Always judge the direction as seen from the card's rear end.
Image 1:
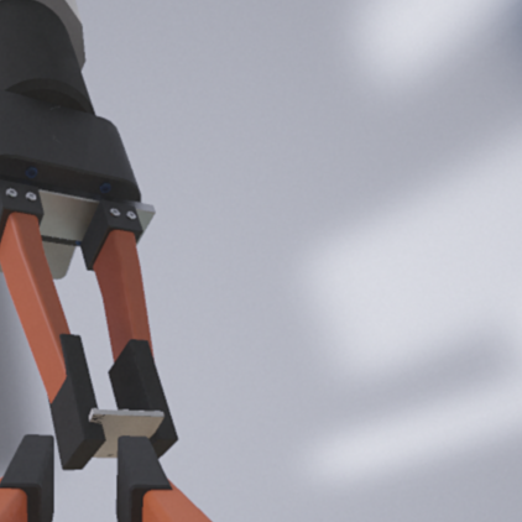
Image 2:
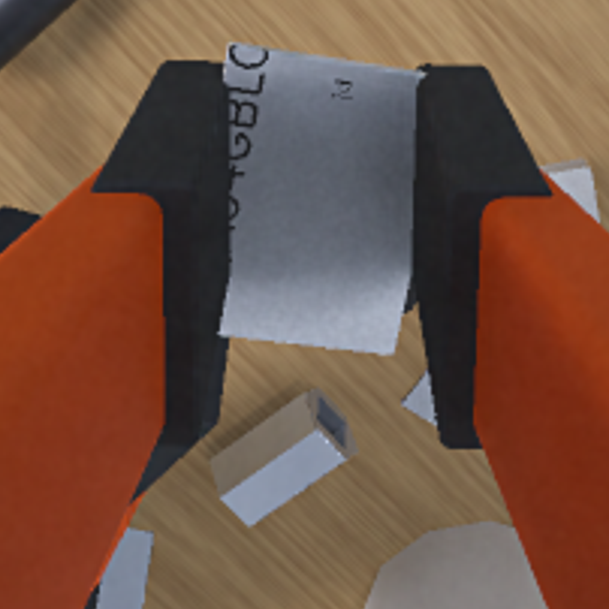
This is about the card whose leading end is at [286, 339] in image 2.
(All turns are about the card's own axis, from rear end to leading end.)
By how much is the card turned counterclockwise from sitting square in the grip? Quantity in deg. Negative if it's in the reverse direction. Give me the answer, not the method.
8
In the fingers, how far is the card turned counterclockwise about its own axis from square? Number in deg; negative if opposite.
8
